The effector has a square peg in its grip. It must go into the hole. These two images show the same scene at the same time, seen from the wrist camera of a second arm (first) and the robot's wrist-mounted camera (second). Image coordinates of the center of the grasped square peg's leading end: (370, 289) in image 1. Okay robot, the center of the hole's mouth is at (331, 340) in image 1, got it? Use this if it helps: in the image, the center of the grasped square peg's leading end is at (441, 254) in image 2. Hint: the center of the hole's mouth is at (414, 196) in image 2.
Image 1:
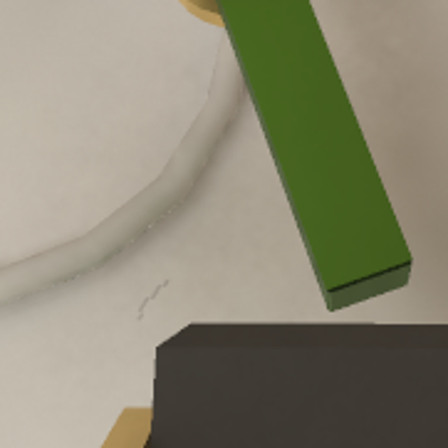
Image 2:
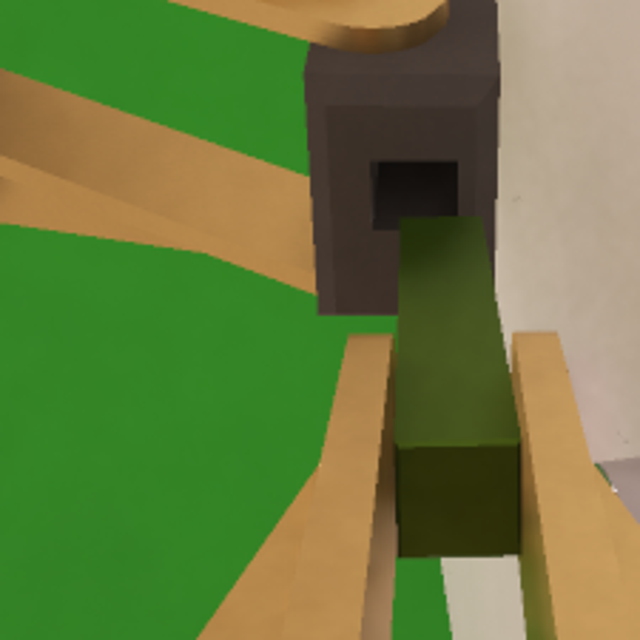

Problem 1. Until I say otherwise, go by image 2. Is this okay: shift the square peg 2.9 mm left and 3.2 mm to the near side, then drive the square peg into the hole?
No. Swing the square peg's tail end 20 degrees to the far side, pivoting on its leading end. Then make that move, and slide it straight in.
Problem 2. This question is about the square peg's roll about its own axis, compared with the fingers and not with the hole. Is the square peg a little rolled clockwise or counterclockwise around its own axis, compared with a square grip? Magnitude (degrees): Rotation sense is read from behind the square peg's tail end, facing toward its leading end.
0 degrees
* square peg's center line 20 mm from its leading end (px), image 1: (296, 93)
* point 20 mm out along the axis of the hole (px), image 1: (334, 117)
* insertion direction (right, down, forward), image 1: [-0.01, 0.95, -0.32]
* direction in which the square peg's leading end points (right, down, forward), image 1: [0.34, 0.88, -0.34]
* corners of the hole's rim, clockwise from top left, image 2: (369, 160), (457, 161), (457, 231), (372, 230)
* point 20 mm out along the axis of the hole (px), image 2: (406, 338)
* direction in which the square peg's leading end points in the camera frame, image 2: [-0.01, -0.15, 0.99]
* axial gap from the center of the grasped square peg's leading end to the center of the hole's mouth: 4.9 mm
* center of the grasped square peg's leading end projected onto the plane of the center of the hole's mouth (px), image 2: (442, 222)
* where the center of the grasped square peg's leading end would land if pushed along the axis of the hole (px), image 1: (370, 345)
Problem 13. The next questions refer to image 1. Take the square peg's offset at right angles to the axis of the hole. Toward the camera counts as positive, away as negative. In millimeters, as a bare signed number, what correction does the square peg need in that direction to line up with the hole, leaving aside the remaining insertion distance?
2.8
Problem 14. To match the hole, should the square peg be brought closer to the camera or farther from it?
Closer
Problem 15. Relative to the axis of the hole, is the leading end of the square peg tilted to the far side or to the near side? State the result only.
near side
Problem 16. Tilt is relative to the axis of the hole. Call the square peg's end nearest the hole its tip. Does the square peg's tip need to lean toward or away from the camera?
It needs to lean away from the camera.
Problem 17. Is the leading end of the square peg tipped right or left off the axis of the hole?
right
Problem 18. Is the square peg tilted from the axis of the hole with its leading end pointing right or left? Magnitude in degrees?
20 degrees right
